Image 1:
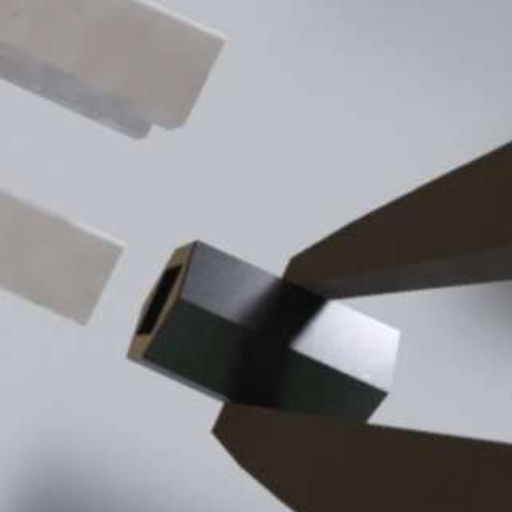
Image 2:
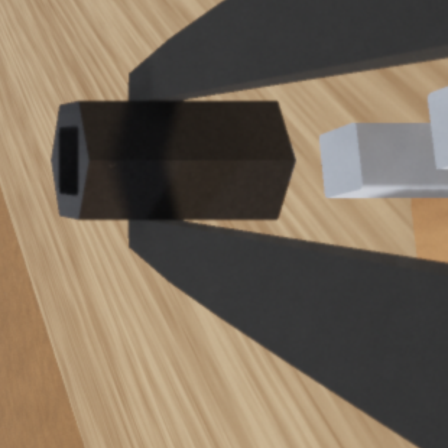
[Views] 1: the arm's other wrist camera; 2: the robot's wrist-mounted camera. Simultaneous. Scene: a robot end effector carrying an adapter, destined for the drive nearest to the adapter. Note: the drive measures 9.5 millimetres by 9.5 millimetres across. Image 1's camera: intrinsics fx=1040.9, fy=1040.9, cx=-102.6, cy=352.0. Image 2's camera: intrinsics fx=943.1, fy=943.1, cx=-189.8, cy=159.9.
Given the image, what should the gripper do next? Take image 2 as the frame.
Twist the adapter 10° anticlockwise, as seen from its rear end. Then slide it straight on.
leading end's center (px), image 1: (158, 300)
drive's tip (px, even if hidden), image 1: (80, 264)
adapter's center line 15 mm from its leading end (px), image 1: (264, 348)
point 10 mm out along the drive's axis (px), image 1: (150, 295)
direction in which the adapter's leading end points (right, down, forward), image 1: [-0.91, -0.42, 0.01]
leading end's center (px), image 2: (262, 160)
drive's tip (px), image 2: (340, 161)
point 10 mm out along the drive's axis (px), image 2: (270, 161)
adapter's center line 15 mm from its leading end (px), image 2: (158, 160)
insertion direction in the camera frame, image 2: [1.00, 0.00, 0.01]
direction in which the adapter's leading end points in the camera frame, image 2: [1.00, 0.00, 0.01]
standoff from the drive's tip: 11.2 mm
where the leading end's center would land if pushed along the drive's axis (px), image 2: (340, 160)
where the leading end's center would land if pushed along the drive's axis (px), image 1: (80, 264)
